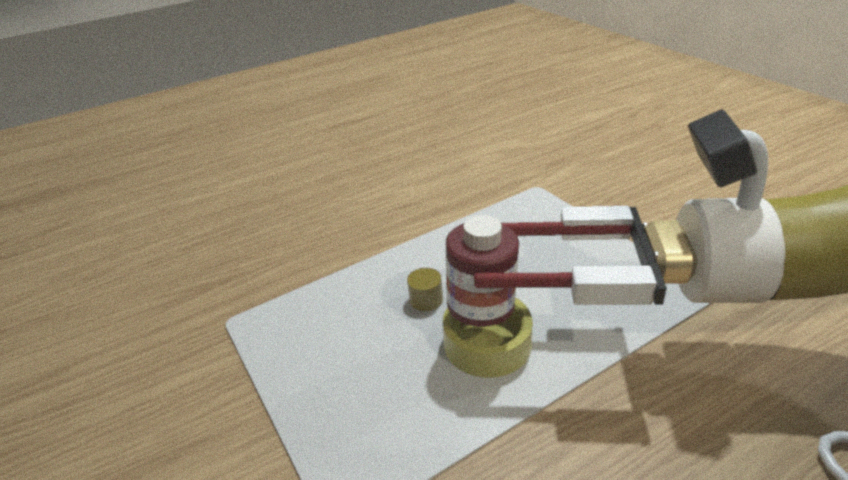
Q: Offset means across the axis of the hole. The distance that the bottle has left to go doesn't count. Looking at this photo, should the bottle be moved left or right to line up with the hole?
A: It should be moved right.
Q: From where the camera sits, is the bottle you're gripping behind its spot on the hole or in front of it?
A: Behind
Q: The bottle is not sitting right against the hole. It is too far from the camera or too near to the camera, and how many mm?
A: Too far from the camera, by 3.2 mm.
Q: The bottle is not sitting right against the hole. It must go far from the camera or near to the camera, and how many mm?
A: Near to the camera, by 3.2 mm.
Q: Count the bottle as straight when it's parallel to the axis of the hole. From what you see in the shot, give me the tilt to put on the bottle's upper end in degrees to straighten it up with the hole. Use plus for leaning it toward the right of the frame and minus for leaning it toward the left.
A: -2°
